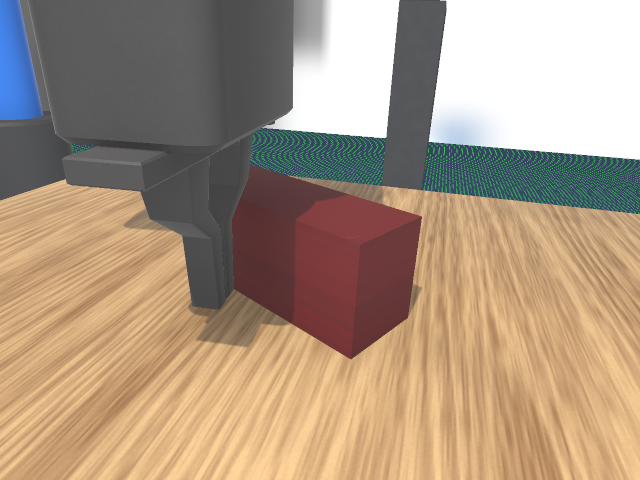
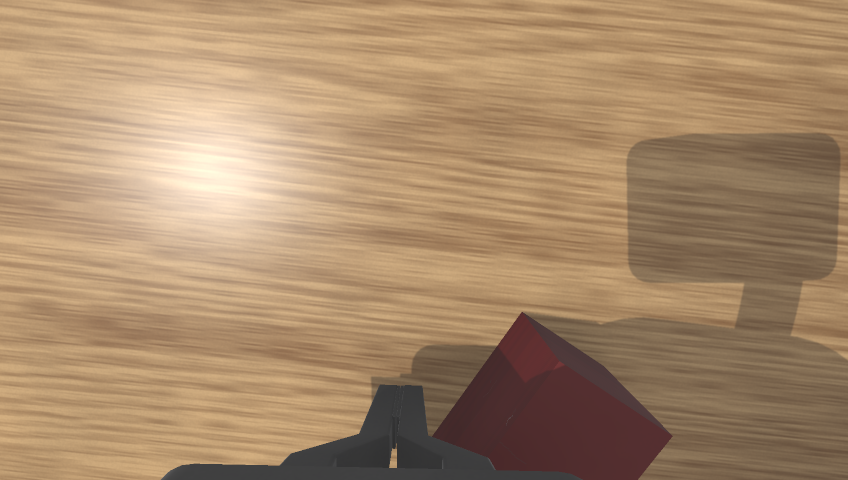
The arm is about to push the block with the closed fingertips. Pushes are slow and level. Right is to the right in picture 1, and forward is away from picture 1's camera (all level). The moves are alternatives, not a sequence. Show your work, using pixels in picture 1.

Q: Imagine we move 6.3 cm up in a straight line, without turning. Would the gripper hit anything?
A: Path of the gripper's tip: (213, 297) to (199, 111)
Height above the table: 1.1 cm to 7.4 cm
Nothing is in the way.
Answer: No.

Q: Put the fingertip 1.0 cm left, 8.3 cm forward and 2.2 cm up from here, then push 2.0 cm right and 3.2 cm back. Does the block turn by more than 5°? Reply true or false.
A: Center of mass: (291, 244)
Path: (228, 172) to (259, 193)
The line of the push goes through the center of mass.
That leaves almost no lever to turn it.
Answer: false

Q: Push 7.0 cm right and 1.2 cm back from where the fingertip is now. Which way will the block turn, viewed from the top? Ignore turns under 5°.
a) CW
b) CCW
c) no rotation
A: Center of mass: (291, 244)
Path: (213, 297) to (418, 323)
Looking along the push, its line passes 3.0 cm right of the center of mass.
Pushing on the right turns it counterclockwise.
Answer: b

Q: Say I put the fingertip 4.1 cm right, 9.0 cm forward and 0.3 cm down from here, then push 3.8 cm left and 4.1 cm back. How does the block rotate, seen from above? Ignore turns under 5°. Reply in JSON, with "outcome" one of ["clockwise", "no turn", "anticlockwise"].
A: Center of mass: (291, 244)
Path: (325, 217) to (242, 246)
Looking along the push, its line passes 3.3 cm right of the center of mass.
Pushing on the right turns it counterclockwise.
Answer: {"outcome": "anticlockwise"}

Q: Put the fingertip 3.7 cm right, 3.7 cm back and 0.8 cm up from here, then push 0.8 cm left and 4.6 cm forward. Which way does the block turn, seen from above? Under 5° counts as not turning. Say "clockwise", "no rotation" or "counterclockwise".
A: Center of mass: (291, 244)
Path: (320, 346) to (298, 266)
Looking along the push, its line passes 0.1 cm right of the center of mass.
The fingertip meets that side 53° from head-on, so it slides along it, and the force ends up right of the center of mass.
That turns it counterclockwise.
Answer: counterclockwise

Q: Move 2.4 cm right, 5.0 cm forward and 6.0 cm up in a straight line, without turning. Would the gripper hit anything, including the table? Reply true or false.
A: Path of the gripper's tip: (213, 297) to (291, 104)
Height above the table: 1.1 cm to 7.1 cm
After 1.2 cm, a finger hits the block at (246, 200).
Answer: true
